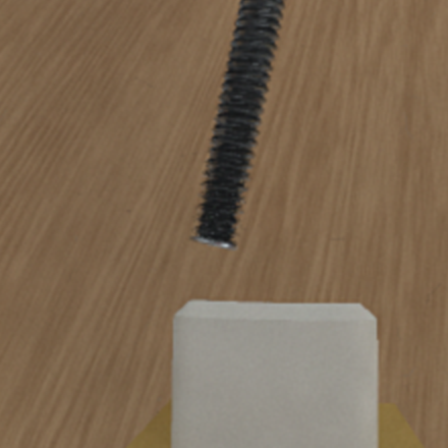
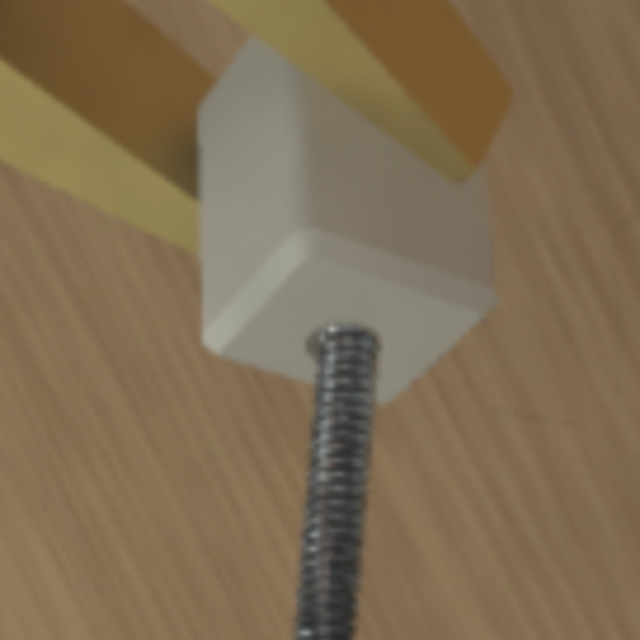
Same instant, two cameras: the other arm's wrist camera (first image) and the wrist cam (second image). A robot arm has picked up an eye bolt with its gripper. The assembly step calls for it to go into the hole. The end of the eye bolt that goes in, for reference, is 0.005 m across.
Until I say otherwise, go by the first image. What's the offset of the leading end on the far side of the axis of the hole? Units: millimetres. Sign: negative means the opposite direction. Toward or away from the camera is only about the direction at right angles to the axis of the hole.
-3.5

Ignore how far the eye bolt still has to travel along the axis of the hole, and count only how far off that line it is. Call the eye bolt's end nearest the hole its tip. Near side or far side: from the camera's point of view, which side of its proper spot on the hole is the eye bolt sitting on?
Near side

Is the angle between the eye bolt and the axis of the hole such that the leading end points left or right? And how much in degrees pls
Left, 9°

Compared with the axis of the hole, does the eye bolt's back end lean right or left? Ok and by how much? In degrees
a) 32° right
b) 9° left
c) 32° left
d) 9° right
d

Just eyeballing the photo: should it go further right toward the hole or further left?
It should go further right.

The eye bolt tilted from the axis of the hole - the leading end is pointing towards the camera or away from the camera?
Away

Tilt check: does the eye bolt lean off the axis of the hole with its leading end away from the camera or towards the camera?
Away
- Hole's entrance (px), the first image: [295, 303]
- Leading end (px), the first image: [212, 245]
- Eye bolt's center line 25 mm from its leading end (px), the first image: [261, 6]
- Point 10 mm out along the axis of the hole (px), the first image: [295, 206]
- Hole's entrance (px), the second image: [341, 344]
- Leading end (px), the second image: [350, 336]
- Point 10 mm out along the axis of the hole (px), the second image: [346, 445]
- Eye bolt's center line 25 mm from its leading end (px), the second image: [325, 634]
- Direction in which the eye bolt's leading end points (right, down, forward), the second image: [0.09, -0.96, 0.27]
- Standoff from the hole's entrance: 5.4 mm
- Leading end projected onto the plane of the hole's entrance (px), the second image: [346, 280]
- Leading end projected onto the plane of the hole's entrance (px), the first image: [211, 301]
